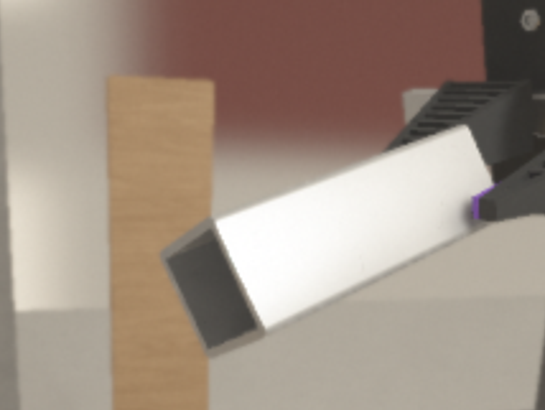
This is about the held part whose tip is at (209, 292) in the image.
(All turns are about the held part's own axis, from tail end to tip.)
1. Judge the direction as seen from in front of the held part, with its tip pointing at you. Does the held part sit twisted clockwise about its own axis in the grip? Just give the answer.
no
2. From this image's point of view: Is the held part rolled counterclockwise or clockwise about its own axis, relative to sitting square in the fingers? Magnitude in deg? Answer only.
counterclockwise, 27°
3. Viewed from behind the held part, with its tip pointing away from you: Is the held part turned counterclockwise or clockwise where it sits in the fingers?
clockwise
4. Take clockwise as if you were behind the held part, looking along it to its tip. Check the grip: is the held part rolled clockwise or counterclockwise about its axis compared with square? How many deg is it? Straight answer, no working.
clockwise, 27°
